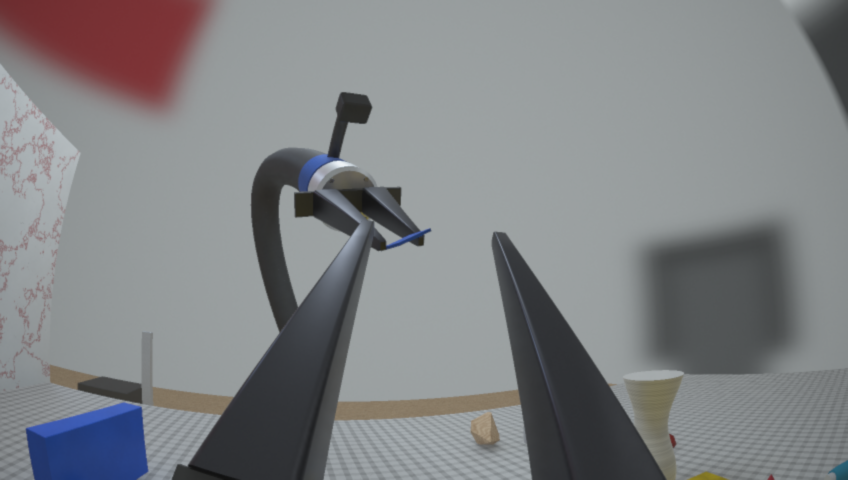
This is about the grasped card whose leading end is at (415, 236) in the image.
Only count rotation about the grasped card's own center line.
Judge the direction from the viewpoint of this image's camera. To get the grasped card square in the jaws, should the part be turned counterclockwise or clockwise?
clockwise
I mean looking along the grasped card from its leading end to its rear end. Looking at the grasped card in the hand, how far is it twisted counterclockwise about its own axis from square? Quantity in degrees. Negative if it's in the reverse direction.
17
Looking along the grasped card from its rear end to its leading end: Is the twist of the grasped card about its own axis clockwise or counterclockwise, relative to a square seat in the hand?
clockwise
